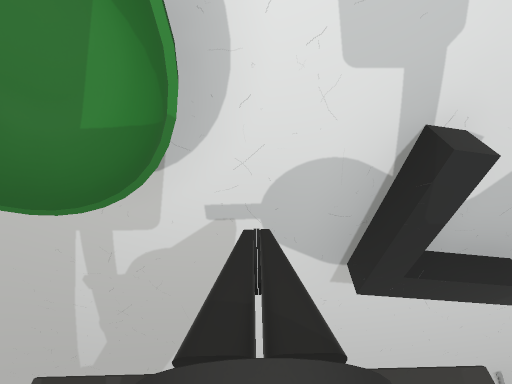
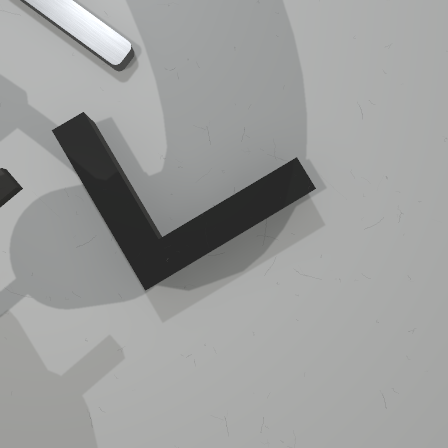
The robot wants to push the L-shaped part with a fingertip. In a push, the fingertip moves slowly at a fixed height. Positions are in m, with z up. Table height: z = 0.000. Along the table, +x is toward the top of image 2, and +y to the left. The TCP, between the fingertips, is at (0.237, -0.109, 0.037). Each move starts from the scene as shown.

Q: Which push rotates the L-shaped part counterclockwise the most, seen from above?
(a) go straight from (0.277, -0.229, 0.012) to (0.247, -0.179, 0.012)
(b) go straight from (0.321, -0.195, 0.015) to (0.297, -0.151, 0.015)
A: (b)
